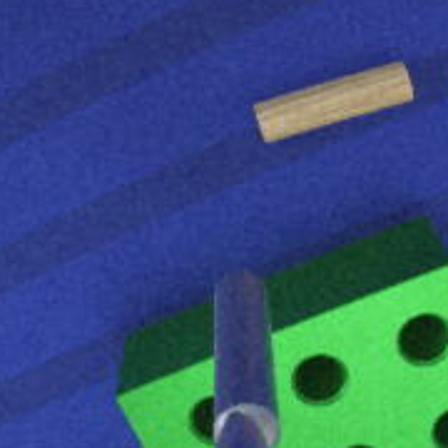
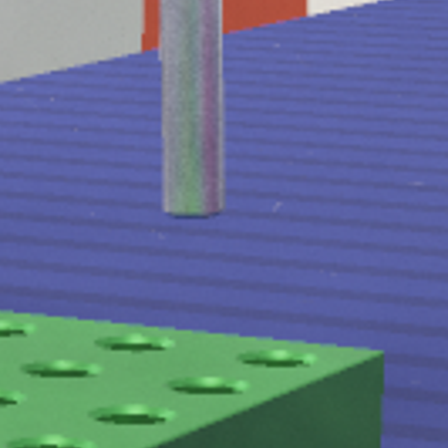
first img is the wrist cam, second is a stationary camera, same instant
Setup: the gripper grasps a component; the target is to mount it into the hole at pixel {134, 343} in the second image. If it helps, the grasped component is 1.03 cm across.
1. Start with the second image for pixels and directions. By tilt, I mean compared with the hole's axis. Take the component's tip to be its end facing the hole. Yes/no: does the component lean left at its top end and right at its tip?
yes

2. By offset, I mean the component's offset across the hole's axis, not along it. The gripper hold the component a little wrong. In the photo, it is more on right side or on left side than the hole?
Right side

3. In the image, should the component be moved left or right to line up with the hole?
Left

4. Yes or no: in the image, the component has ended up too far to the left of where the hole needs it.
No

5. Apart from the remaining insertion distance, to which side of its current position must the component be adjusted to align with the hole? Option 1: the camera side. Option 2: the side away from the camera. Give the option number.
1

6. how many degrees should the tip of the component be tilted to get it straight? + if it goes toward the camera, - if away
+2.1°
